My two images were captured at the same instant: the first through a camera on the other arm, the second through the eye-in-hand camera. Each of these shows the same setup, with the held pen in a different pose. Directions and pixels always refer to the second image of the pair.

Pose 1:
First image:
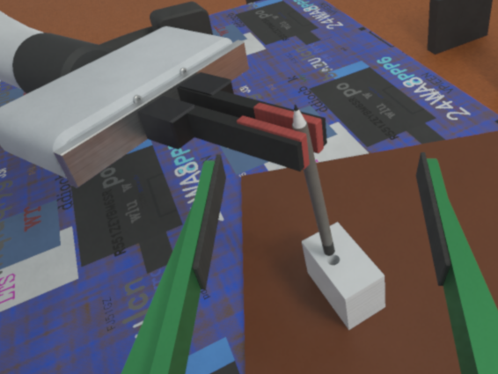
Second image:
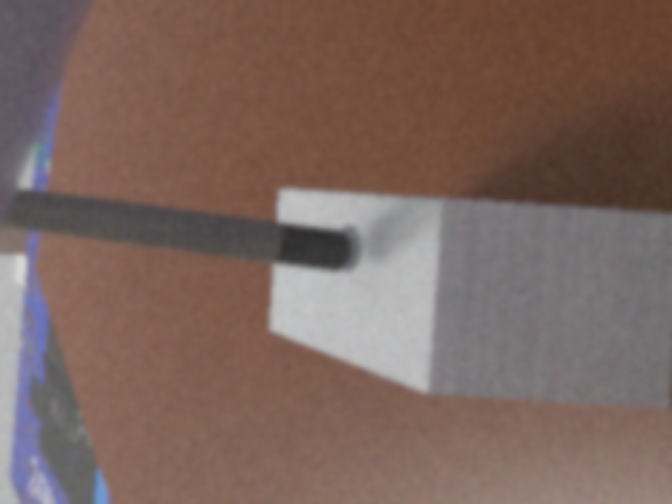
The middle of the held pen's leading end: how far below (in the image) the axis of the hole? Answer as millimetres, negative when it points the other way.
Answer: +1

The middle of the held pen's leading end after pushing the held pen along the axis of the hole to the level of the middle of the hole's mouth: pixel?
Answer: (362, 252)

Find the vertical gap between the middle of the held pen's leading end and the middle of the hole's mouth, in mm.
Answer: 3

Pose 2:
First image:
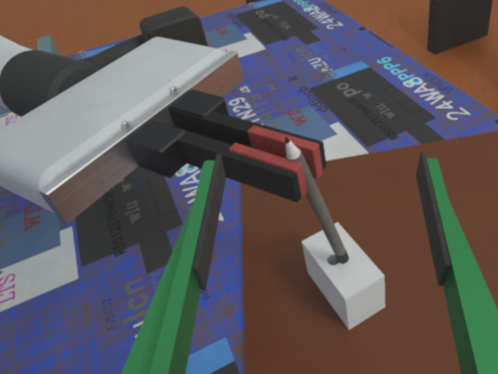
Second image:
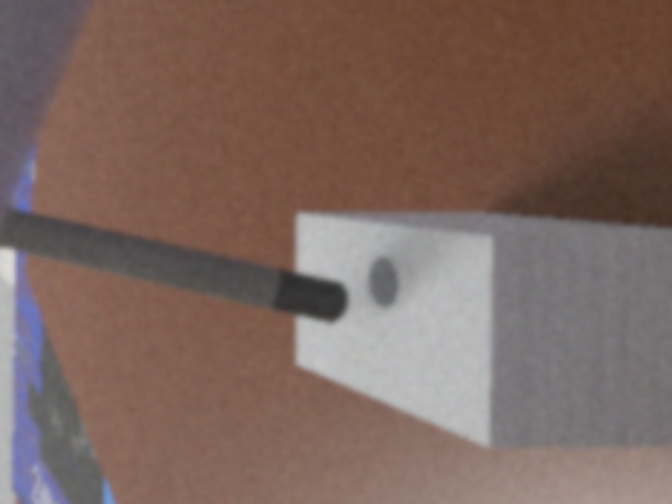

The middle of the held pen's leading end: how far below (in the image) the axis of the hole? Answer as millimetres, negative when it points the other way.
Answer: +3

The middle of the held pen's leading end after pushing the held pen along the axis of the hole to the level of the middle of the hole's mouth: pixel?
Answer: (362, 303)

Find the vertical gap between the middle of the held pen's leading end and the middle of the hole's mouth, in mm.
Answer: 3

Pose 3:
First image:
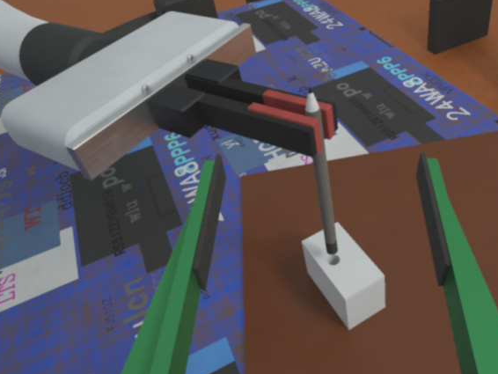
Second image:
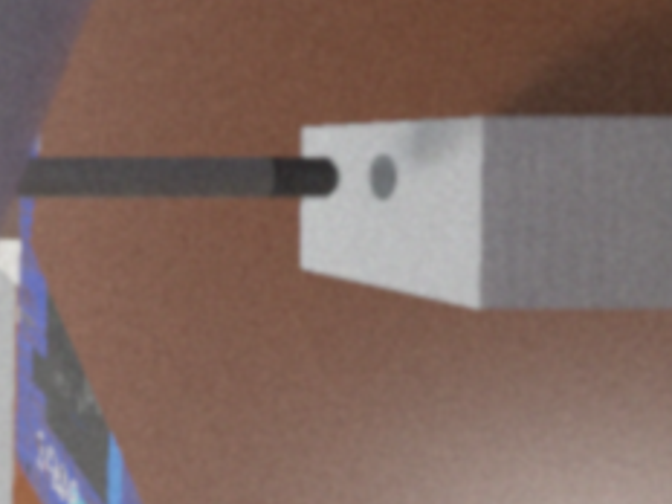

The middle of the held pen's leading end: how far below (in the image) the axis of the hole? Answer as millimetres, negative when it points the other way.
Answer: 0

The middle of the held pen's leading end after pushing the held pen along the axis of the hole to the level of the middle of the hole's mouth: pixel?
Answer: (382, 177)

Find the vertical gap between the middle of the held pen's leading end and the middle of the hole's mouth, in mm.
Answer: 9

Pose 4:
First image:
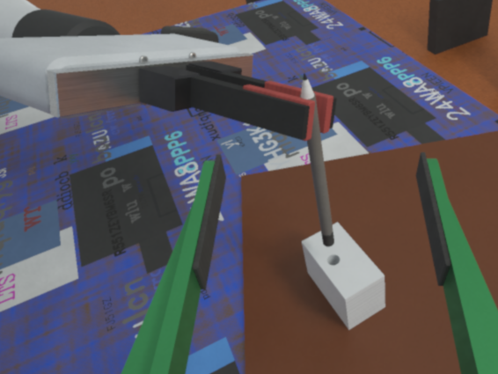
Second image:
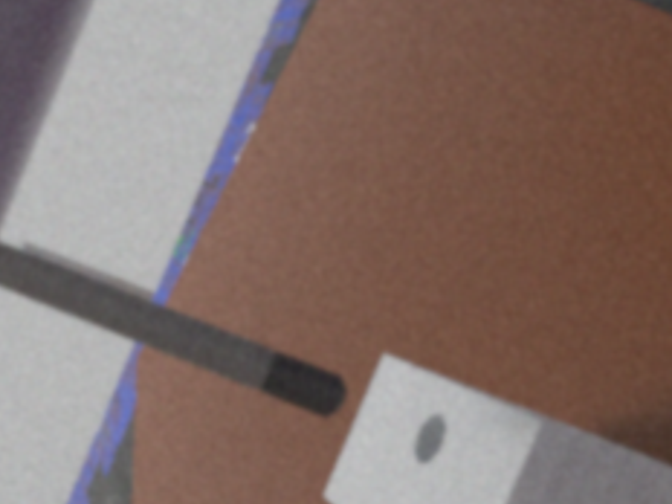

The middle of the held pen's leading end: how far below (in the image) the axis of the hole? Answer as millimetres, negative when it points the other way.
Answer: 0

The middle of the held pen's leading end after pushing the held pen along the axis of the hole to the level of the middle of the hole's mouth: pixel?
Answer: (437, 438)

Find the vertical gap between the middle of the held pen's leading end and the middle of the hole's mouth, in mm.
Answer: 15

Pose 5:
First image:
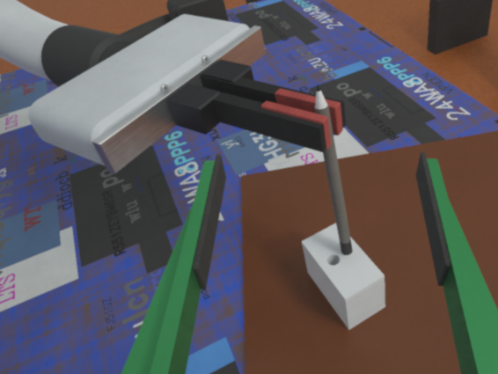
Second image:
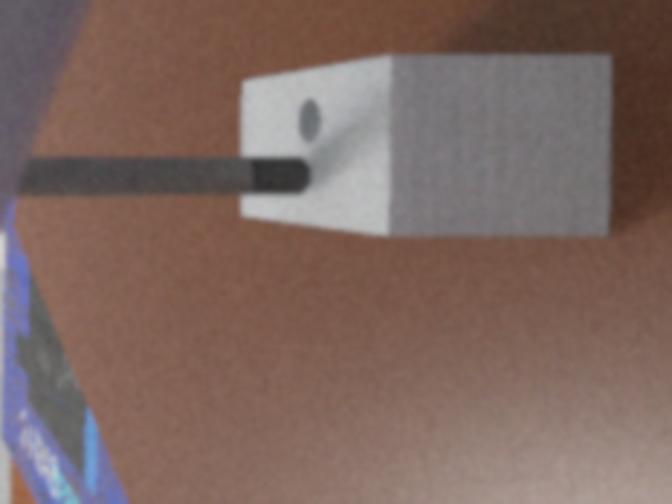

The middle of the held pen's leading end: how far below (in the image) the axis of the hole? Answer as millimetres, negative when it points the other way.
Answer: +10

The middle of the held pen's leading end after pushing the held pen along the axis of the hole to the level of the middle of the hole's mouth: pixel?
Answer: (307, 175)

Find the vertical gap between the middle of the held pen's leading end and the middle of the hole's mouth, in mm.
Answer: 1
